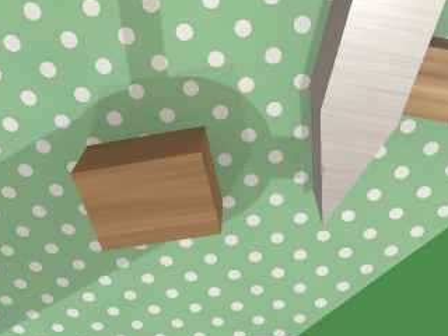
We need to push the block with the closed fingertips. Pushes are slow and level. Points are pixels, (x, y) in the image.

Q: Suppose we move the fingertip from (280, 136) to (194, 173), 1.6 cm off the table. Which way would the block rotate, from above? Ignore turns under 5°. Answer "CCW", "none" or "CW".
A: none
